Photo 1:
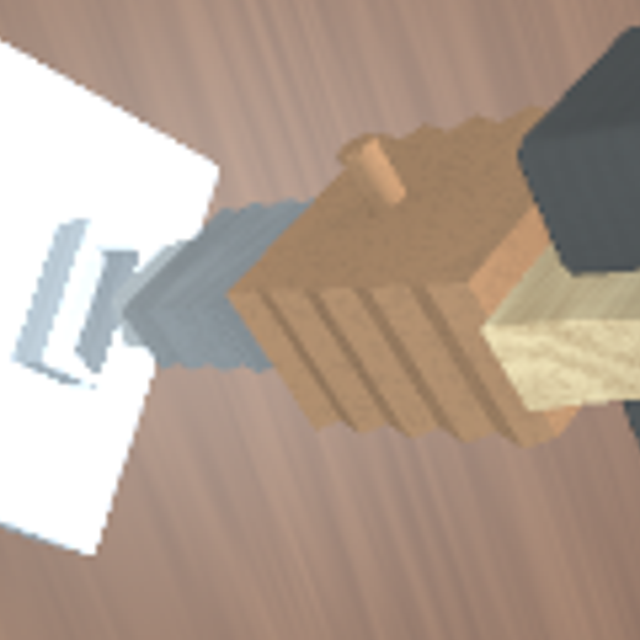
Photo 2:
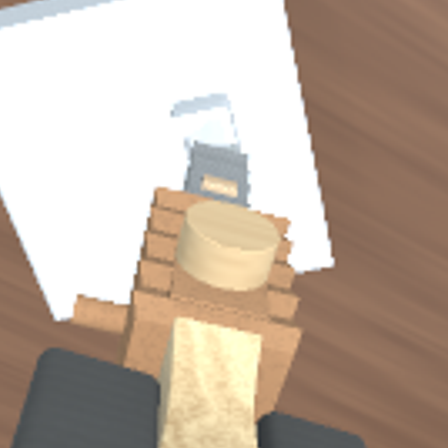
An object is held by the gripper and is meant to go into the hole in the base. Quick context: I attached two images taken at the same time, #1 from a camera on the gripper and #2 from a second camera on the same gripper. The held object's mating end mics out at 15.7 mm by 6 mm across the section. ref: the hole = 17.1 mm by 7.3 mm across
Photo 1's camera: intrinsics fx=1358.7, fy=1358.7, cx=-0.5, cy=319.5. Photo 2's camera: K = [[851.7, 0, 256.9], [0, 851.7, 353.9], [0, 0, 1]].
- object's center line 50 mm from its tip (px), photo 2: (193, 367)
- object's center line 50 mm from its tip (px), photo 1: (488, 271)
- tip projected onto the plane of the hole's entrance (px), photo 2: (210, 157)
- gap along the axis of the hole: 10.2 mm
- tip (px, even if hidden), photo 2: (208, 183)
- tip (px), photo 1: (152, 288)
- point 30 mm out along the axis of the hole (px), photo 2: (207, 254)

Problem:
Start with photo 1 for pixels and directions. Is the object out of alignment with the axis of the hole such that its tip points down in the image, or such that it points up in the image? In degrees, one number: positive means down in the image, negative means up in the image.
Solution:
0.7
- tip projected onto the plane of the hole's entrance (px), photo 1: (104, 290)

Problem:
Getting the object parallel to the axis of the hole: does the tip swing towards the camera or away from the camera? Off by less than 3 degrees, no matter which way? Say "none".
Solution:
none

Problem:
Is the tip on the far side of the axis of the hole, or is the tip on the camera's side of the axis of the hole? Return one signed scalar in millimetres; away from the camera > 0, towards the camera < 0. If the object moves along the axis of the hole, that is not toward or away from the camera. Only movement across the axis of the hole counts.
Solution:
0.9

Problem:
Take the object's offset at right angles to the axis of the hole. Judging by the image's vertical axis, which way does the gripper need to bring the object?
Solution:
Down
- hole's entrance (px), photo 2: (211, 167)
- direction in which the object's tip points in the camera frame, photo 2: [-0.01, -0.58, 0.81]
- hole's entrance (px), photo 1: (99, 303)
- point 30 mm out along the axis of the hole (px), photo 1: (255, 301)

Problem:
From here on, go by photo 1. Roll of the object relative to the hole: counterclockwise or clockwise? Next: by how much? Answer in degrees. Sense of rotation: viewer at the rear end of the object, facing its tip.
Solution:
clockwise, 28.3 degrees

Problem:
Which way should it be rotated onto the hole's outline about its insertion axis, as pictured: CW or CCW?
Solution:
CCW
